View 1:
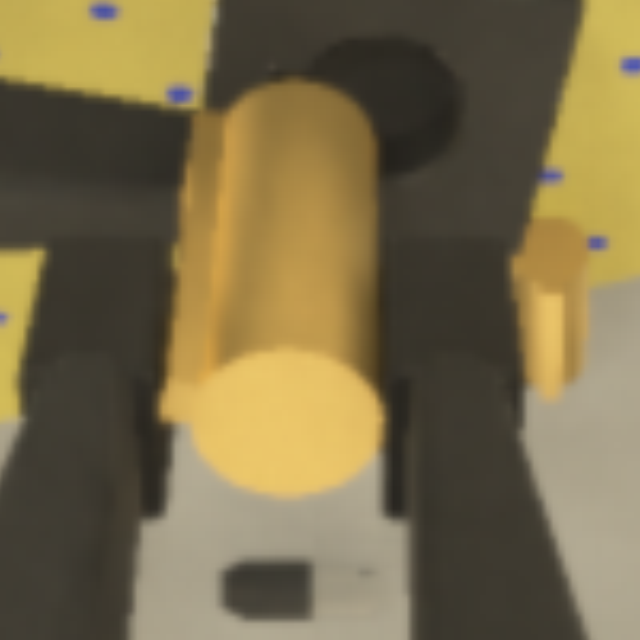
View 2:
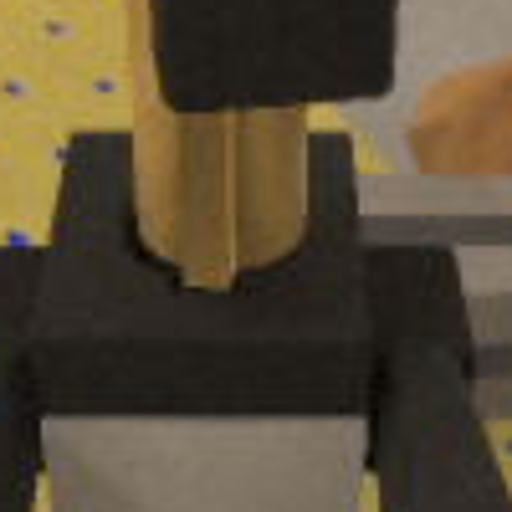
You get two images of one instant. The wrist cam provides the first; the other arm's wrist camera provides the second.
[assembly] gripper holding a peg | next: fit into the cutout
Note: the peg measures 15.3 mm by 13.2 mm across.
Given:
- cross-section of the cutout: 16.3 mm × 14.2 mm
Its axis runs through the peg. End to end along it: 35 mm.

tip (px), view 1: [295, 148]
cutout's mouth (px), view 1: [381, 112]
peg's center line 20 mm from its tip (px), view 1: [290, 292]
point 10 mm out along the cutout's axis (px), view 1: [383, 176]
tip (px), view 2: [221, 220]
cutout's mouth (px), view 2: [205, 221]
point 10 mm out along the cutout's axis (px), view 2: [202, 119]
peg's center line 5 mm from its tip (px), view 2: [220, 166]
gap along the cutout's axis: 5 mm
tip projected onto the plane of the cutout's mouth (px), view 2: [222, 272]
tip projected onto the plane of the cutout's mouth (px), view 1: [296, 117]

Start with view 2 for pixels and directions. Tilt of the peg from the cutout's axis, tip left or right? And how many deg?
0°

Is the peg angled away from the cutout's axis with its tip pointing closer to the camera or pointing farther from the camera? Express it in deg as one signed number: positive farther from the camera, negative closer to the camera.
0

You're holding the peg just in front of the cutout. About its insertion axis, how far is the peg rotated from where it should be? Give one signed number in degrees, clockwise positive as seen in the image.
+6°

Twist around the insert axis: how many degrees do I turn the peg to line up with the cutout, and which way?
6°, counterclockwise

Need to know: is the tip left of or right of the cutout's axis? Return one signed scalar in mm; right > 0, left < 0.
1

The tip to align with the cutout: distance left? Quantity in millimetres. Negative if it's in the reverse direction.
1

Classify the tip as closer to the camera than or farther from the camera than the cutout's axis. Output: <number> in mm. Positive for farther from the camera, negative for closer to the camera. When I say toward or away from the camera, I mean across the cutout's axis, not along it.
-7
